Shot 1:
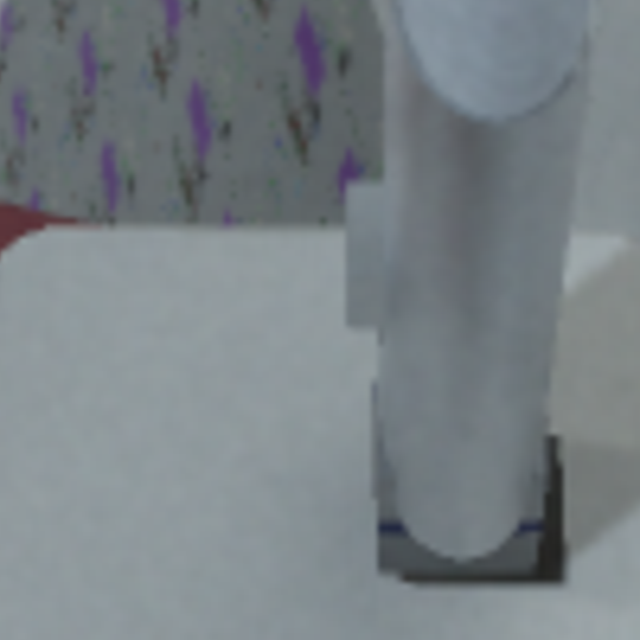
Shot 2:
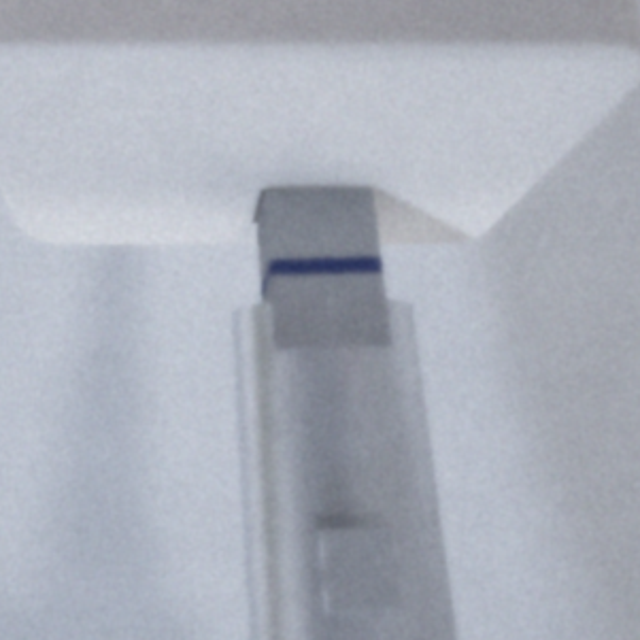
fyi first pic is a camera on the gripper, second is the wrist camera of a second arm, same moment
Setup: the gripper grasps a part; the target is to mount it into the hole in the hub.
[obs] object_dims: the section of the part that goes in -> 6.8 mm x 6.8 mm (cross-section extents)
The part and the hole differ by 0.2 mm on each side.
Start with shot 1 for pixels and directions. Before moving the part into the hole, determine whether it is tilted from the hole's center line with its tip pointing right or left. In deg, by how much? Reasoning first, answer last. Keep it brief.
Tip at [453, 504]
30 mm back along its center line: [481, 140]
If it were straight, that would be at [502, 162]
The difference has a component of 24.2 px left
At about 28.63 px/mm, that's 24.2 / 28.63 = 0.8 mm
Its tail end leans asin(0.8 / 30) = 2° that way, so its tip points right
Answer: 2 degrees right

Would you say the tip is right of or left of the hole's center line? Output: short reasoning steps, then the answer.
Tip at [453, 504], hole at [481, 507]
Gap along the axis ≈ 0.3 mm
Pushed straight in, it lands at [453, 507]
Its miss has a component of 27.8 px left
Scale that way ≈ 22.73 px/mm
Offset = 27.8 / 22.73 = 1.2 mm
Answer: left

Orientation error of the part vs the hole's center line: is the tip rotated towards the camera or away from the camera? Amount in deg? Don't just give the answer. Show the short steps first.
If it were straight, the part would be seen about 24° from end-on
It's seen about 25° from end-on
Its tail end leans 25 - 24 = 1° away from the camera, so its tip points towards the camera
Answer: 1 degree towards

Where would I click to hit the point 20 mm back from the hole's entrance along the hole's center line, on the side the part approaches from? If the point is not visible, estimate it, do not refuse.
[515, 298]

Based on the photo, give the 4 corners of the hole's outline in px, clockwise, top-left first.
[398, 432], [560, 433], [566, 585], [400, 583]

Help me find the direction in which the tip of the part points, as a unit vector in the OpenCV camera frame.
[0.01, 0.50, 0.87]

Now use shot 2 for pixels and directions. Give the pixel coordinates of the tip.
[311, 206]

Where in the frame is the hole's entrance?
[309, 207]

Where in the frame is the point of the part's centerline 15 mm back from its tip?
[334, 442]

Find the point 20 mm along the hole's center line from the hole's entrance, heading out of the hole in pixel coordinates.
[327, 527]

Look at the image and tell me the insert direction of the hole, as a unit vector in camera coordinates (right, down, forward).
[0.00, -0.92, 0.40]

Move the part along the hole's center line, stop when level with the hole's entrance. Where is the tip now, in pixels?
[311, 201]

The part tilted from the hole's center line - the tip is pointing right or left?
left

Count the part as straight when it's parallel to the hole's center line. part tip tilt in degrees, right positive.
-2
